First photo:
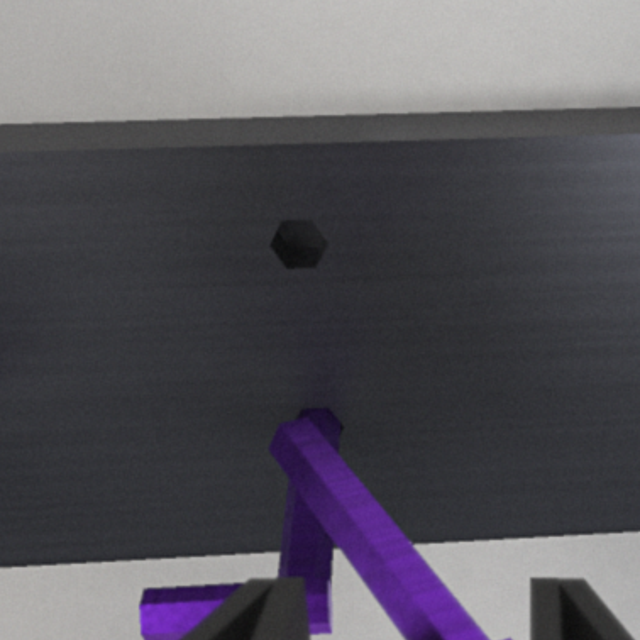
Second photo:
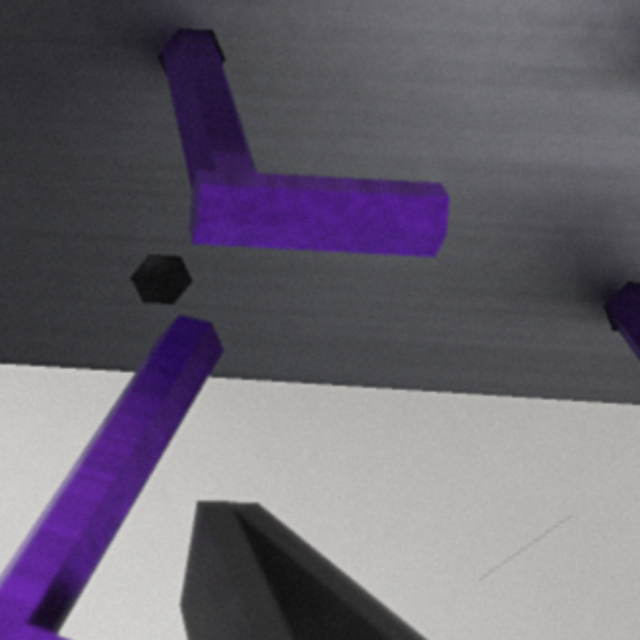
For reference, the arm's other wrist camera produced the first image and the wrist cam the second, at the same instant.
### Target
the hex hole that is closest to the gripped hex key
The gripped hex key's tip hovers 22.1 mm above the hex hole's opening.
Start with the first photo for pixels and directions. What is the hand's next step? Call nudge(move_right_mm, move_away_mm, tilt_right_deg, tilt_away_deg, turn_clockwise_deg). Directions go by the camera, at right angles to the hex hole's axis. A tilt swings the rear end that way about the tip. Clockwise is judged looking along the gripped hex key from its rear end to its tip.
nudge(-1.6, -6.3, -20, 7, 0)
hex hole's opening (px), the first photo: [299, 244]
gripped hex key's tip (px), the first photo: [295, 441]
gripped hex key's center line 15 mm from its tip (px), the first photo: [368, 537]
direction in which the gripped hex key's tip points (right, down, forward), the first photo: [-0.45, -0.42, 0.79]
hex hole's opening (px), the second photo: [161, 279]
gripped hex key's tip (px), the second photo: [193, 340]
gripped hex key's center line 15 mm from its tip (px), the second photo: [113, 467]
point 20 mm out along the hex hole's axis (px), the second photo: [181, 412]
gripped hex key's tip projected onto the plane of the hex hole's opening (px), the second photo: [168, 201]
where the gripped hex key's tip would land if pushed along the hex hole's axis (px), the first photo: [309, 316]
